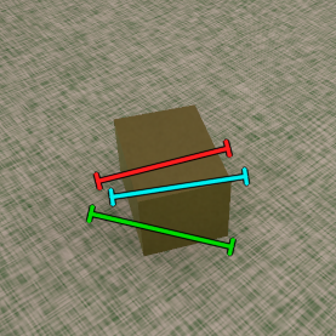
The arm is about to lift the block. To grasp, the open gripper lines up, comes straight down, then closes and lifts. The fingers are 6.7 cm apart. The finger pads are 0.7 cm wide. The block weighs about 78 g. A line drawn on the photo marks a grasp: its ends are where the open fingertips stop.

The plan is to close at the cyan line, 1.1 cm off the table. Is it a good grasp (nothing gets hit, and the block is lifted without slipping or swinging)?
Yes
